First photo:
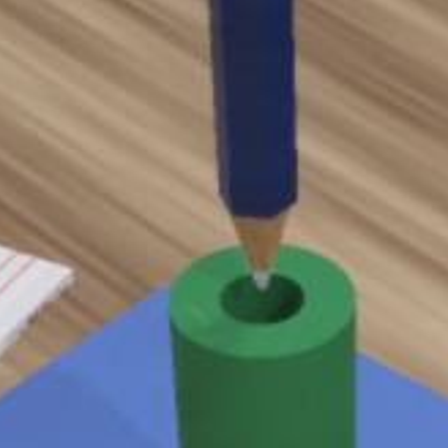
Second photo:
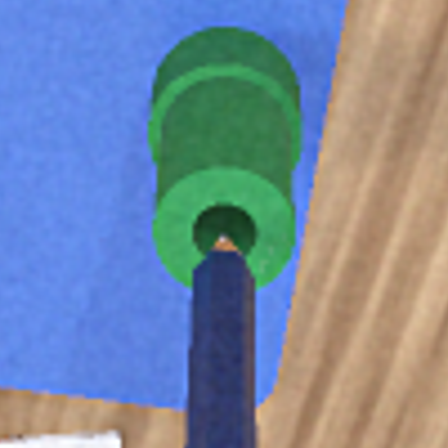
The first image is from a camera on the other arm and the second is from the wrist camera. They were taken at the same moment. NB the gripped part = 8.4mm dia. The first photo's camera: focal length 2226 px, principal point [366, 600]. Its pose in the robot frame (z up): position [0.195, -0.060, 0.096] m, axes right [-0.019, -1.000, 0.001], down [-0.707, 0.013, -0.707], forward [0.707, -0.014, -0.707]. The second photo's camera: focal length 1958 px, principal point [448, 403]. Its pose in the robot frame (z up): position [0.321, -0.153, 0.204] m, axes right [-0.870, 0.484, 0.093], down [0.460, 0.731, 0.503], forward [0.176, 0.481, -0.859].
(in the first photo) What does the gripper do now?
It's lined up and straight, so push it straight in.
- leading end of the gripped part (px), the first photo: [261, 286]
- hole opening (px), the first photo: [262, 298]
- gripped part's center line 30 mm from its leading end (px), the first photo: [252, 39]
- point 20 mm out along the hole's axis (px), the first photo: [255, 140]
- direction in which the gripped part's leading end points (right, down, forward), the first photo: [0.00, 0.71, 0.71]
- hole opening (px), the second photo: [224, 233]
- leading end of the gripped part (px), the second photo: [224, 238]
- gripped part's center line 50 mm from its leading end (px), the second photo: [221, 418]
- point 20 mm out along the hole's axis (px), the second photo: [223, 297]
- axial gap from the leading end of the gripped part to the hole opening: 1.5 mm
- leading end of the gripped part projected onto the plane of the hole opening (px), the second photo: [224, 233]
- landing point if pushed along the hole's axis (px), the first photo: [262, 298]
